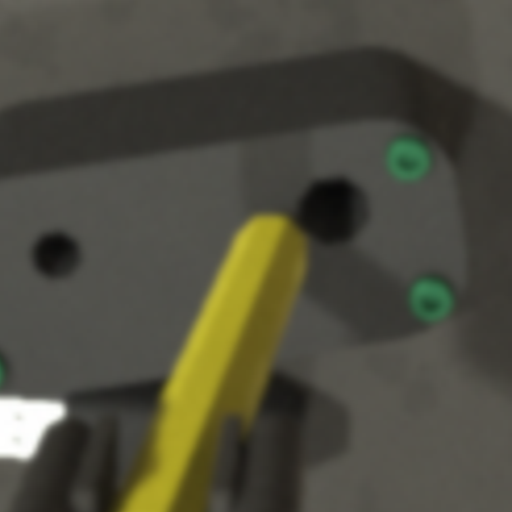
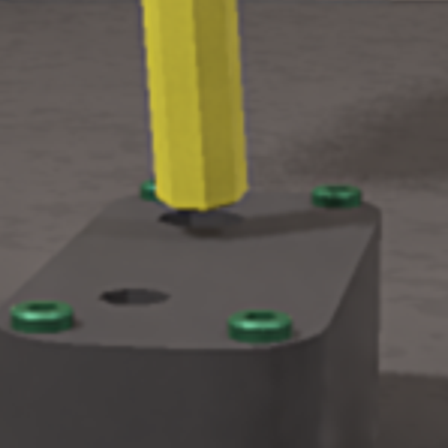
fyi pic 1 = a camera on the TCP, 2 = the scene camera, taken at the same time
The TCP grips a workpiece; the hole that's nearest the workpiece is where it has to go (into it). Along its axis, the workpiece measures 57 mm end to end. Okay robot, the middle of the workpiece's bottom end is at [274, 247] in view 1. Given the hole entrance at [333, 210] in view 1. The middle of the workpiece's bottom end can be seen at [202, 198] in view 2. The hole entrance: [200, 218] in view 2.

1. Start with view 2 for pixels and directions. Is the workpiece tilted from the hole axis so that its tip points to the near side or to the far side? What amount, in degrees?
far side, 9°
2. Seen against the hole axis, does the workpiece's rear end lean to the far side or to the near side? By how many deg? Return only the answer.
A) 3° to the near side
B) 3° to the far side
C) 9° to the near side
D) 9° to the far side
C
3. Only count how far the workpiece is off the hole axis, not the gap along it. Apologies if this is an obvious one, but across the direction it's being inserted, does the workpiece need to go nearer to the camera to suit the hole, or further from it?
further
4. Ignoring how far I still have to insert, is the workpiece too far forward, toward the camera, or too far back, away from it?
It's too far forward.
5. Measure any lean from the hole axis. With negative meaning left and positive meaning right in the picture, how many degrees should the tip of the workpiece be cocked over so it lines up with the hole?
-4°
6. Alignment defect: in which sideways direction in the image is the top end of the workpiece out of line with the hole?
Left
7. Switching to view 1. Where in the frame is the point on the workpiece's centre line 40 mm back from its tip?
[191, 447]
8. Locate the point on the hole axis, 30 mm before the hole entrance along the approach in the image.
[335, 347]
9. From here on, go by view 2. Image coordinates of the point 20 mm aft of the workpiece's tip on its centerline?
[190, 16]
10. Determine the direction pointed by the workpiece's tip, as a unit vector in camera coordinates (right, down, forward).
[0.05, 0.96, 0.29]
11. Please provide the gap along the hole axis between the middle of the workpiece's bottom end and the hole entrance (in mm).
4 mm
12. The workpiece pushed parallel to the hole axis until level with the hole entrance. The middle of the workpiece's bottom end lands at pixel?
[202, 234]
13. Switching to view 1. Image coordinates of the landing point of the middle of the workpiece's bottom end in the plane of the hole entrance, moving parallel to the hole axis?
[275, 231]
